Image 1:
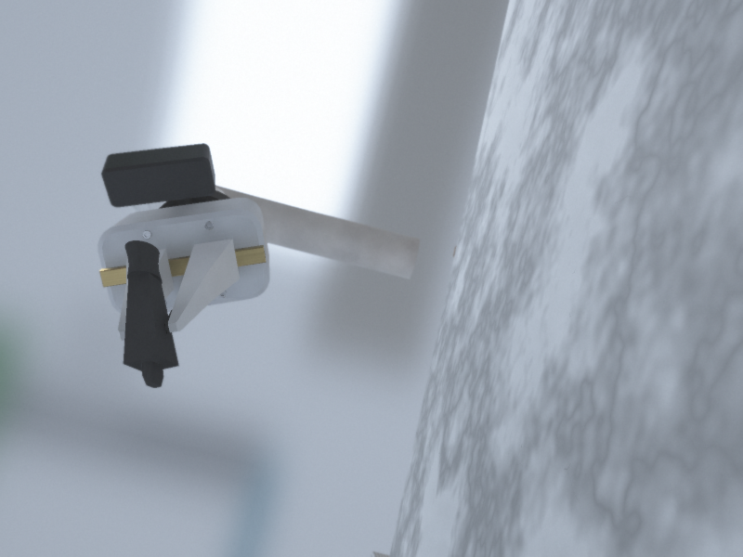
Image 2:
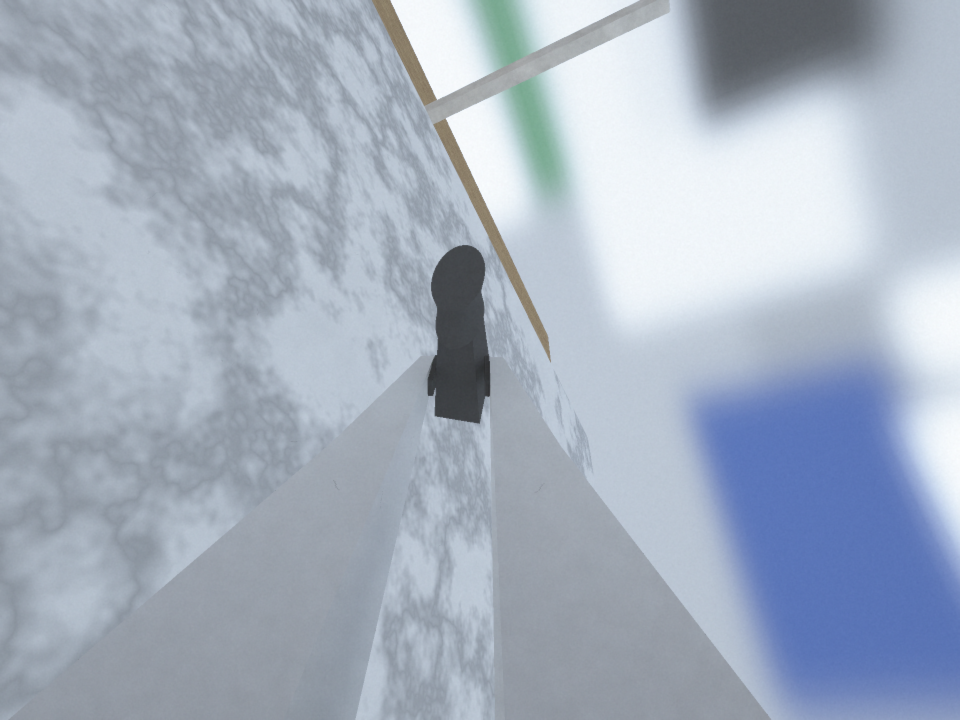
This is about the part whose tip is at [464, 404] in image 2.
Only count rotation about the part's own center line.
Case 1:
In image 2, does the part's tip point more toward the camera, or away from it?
Away
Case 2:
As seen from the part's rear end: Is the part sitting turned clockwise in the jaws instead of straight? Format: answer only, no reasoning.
Yes
